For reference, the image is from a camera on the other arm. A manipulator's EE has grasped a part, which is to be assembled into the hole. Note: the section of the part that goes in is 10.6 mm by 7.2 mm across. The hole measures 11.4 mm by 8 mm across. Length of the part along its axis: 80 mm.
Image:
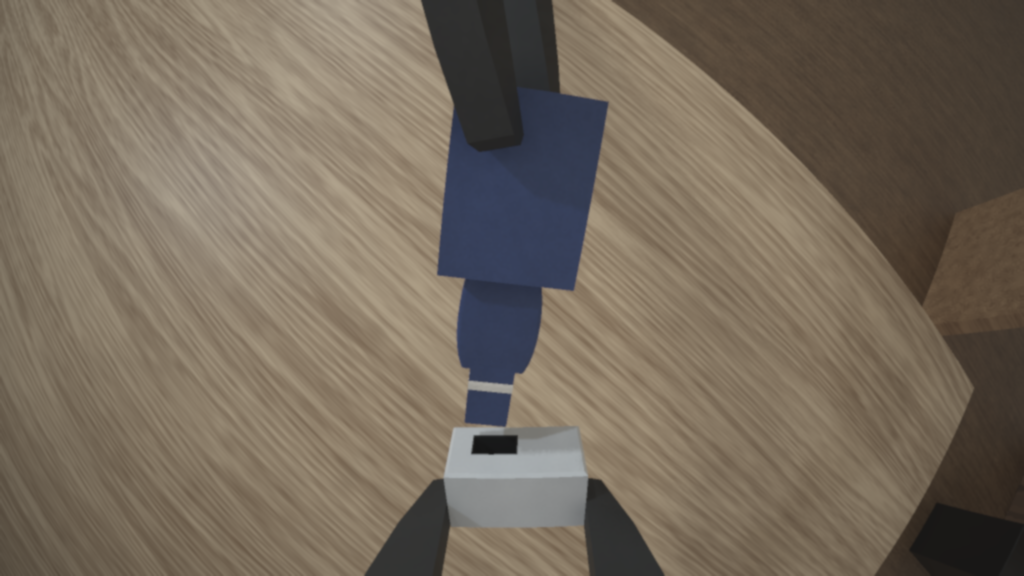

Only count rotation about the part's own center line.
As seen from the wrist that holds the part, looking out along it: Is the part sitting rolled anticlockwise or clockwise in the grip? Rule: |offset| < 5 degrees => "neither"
Anticlockwise
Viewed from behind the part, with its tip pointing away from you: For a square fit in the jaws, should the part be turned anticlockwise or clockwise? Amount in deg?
23 degrees clockwise
